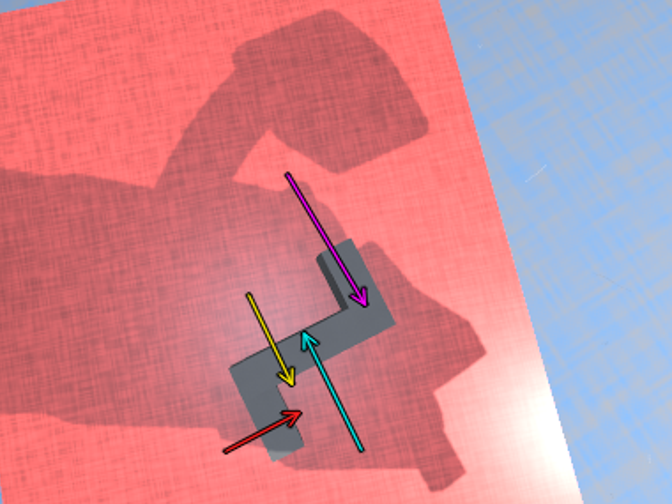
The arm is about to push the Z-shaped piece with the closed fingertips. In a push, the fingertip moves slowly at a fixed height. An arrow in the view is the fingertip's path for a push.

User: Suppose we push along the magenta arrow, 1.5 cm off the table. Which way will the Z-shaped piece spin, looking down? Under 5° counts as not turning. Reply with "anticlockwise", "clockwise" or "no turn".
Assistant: clockwise
